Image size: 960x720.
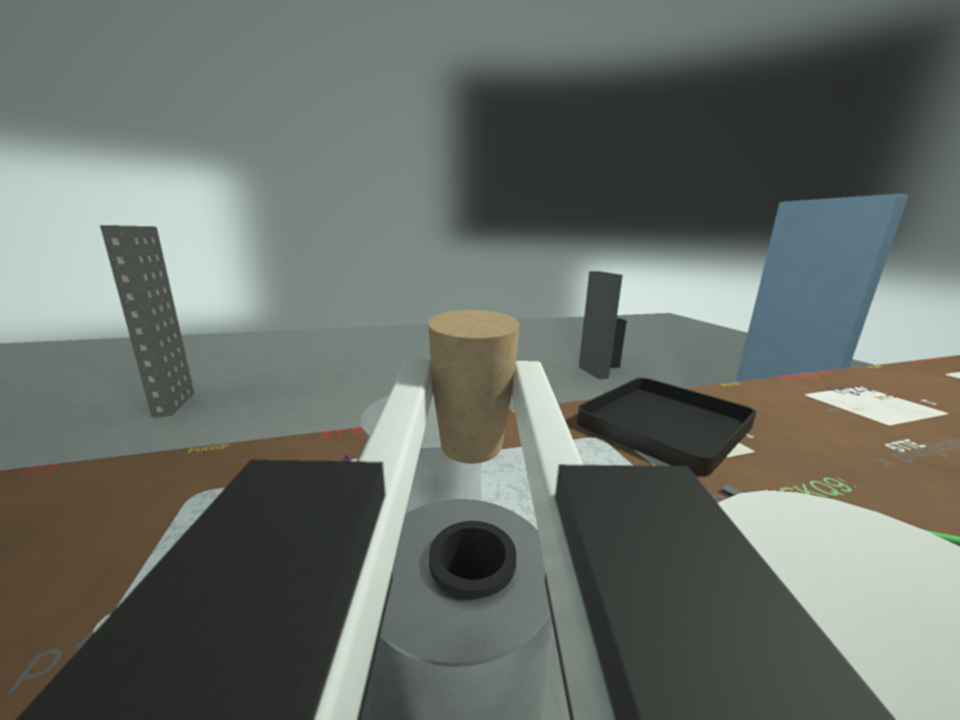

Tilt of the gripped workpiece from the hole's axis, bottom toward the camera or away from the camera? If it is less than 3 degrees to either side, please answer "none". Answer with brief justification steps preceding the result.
Bottom at [471, 444]
30 mm back along its center line: [473, 346]
If it were straight, that would be at [473, 342]
The difference has a component of 2.9 px toward the camera
At about 1.06 px/mm, that's 2.9 / 1.06 = 2.7 mm
Its tail end leans asin(2.7 / 30) = 5° that way, so its bottom points away from the camera
Answer: away
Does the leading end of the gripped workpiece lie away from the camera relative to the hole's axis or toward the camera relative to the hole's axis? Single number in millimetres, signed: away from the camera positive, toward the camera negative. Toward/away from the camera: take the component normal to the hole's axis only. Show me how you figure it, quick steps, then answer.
Bottom at [471, 444], hole at [472, 551]
Gap along the axis ≈ 43.4 mm
Pushed straight in, it lands at [469, 563]
Its miss has a component of 11.9 px toward the camera
Scale that way ≈ 2.46 px/mm
Offset = 11.9 / 2.46 = 4.8 mm
Answer: -4.8
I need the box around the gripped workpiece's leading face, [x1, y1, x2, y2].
[441, 427, 501, 463]
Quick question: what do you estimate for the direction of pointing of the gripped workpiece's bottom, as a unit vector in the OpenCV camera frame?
[-0.03, 0.92, 0.40]
